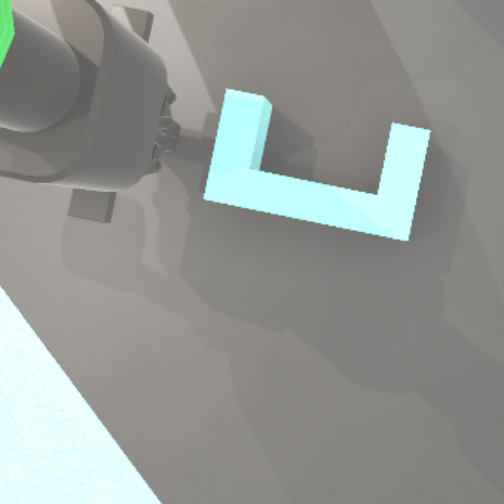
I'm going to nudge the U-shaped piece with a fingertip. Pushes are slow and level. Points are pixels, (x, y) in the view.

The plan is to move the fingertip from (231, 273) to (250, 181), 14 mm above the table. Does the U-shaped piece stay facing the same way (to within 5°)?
No.
